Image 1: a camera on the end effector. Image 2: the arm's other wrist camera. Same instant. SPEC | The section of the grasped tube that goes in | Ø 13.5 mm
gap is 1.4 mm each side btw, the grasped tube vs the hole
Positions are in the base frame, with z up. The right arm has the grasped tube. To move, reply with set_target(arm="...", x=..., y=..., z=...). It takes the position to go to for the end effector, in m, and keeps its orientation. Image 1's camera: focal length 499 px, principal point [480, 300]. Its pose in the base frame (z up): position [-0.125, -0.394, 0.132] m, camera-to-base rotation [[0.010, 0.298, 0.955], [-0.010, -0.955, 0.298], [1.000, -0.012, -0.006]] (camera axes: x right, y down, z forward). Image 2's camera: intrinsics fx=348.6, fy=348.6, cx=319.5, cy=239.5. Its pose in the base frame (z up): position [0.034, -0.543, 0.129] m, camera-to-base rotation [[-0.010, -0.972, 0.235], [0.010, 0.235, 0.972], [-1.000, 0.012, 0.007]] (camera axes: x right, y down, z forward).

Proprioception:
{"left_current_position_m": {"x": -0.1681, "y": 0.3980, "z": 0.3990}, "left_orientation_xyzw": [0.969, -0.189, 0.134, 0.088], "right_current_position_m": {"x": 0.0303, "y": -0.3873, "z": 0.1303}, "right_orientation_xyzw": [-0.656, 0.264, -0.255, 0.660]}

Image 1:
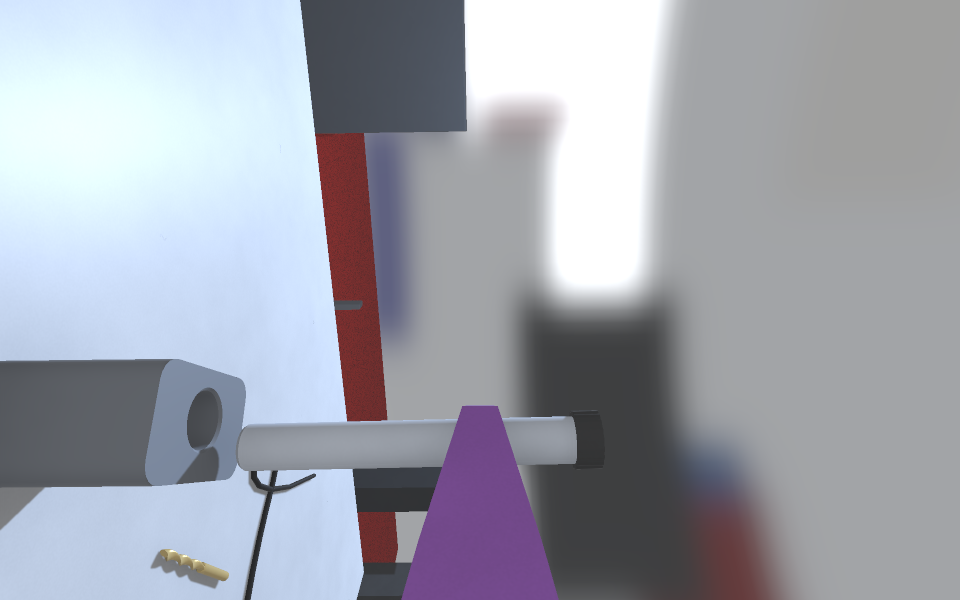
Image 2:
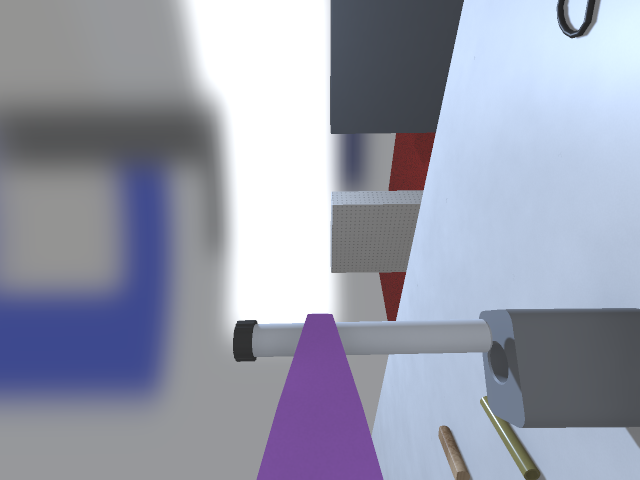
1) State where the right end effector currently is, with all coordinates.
{"x": 0.0303, "y": -0.3873, "z": 0.1303}
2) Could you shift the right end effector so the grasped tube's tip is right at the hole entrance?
set_target(arm="right", x=0.0188, y=-0.3801, z=0.1234)
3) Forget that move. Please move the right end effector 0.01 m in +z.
set_target(arm="right", x=0.0303, y=-0.3873, z=0.1403)
